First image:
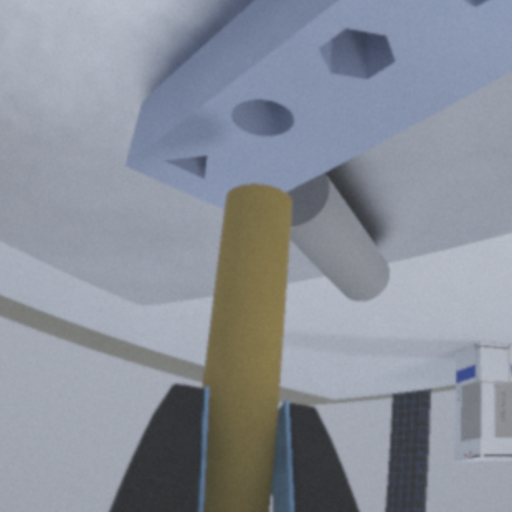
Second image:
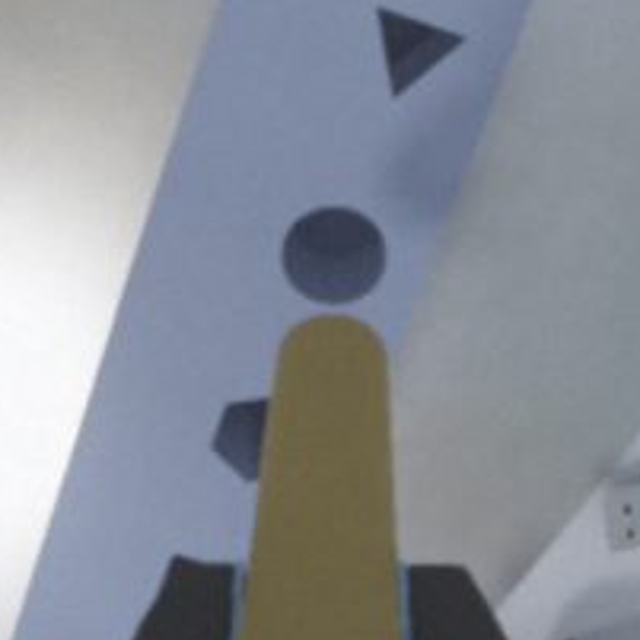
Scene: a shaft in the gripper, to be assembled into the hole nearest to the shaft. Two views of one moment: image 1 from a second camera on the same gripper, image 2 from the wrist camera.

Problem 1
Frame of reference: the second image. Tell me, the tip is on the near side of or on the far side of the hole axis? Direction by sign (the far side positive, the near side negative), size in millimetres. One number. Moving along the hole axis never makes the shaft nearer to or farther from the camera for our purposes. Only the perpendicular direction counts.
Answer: 6
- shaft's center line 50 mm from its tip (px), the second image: (321, 592)
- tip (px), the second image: (331, 362)
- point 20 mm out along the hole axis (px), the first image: (254, 184)
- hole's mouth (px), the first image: (262, 118)
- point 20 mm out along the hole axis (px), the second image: (333, 304)
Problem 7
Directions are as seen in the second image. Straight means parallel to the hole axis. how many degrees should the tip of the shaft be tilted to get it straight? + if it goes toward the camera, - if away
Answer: -3.1°
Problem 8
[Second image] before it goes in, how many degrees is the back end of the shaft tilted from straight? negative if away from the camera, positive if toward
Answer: -3.1°
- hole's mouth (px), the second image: (334, 256)
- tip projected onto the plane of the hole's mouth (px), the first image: (270, 107)
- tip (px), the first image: (258, 201)
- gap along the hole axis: 27 mm
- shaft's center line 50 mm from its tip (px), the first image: (238, 416)
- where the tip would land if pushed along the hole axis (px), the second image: (333, 289)
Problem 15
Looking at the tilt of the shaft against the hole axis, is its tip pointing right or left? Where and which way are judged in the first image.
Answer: left
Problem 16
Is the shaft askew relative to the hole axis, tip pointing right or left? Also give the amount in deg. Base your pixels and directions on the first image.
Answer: left, 1.5°
